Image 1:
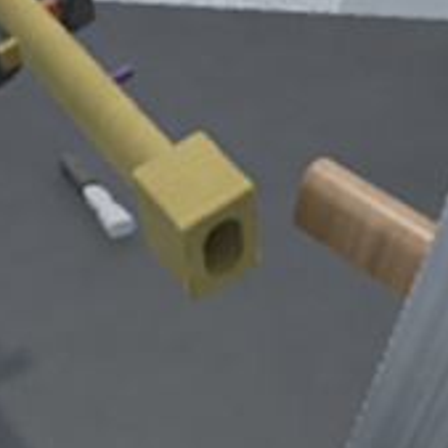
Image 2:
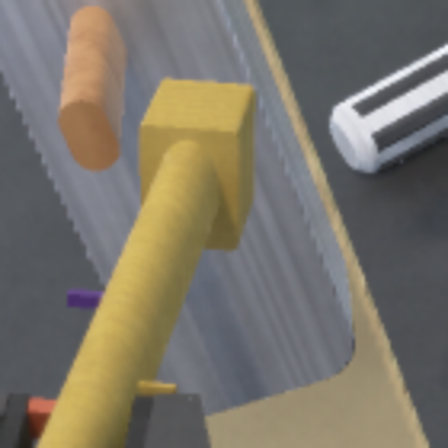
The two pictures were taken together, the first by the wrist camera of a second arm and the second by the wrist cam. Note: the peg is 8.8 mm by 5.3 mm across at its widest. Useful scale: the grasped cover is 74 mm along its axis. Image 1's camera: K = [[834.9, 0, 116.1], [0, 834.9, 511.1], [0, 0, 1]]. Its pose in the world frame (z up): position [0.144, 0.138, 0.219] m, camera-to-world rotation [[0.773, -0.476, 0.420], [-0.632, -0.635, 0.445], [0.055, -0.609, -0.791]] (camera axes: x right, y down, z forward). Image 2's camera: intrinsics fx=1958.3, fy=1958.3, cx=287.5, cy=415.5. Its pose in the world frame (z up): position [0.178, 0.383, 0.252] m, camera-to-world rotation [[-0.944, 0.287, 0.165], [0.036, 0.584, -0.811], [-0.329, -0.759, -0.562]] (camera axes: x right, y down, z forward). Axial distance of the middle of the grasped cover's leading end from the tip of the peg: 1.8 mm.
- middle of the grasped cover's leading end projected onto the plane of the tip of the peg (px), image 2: (208, 131)
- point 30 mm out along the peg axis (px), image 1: (151, 92)
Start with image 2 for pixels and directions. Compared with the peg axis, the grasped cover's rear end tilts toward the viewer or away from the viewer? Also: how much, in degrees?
1 degree toward
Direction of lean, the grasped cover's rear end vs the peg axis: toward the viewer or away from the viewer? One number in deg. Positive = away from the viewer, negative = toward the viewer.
-1
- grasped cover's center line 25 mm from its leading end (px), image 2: (162, 253)
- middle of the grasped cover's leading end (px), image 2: (208, 139)
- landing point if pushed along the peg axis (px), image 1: (234, 256)
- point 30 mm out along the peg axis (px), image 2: (74, 283)
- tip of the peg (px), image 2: (89, 136)
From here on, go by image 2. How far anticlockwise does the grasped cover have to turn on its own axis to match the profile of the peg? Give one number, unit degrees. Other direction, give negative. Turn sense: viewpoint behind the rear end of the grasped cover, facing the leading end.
20
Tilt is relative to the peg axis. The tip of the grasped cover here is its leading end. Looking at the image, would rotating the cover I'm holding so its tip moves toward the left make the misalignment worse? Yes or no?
No
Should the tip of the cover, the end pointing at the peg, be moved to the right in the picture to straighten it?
No
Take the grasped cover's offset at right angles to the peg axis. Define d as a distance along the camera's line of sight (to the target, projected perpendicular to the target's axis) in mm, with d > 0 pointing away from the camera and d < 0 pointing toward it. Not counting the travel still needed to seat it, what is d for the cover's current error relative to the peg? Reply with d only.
-1
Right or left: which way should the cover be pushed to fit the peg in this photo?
It should be pushed to the left.
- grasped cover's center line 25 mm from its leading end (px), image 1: (121, 134)
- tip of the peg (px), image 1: (311, 193)
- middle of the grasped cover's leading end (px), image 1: (223, 248)
